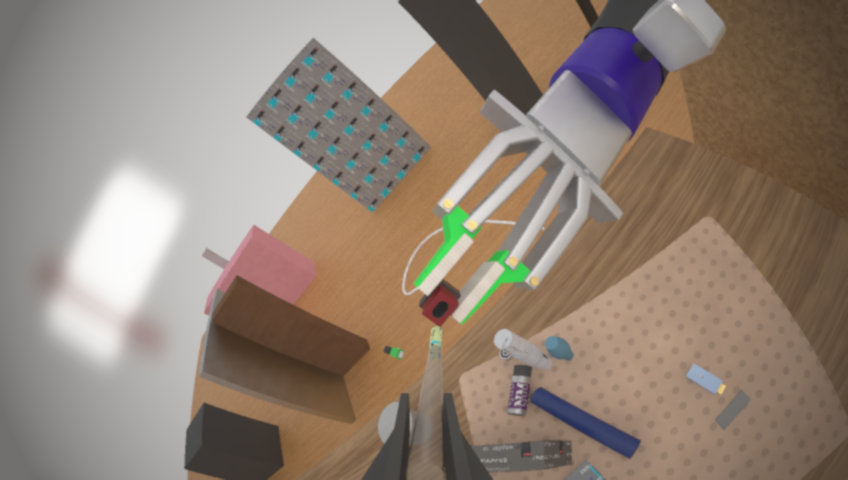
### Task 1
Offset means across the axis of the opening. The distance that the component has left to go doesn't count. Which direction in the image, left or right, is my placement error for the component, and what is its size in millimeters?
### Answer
Left, 2 mm
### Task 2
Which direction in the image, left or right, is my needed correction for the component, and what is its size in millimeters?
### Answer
Right, 2 mm
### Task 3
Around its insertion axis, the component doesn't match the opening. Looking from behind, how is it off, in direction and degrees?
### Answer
Counter-clockwise by 37°
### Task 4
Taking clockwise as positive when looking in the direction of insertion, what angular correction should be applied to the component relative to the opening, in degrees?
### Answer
37°
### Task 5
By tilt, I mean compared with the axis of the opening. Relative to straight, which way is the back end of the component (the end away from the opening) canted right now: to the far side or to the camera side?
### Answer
Far side
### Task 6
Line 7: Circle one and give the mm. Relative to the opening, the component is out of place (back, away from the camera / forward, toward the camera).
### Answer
Back, away from the camera, 11 mm
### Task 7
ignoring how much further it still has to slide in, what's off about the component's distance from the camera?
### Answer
it's too far
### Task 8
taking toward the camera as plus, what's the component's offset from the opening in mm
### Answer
-11 mm
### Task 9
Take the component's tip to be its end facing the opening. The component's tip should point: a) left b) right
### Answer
a
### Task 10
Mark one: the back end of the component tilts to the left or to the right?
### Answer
left
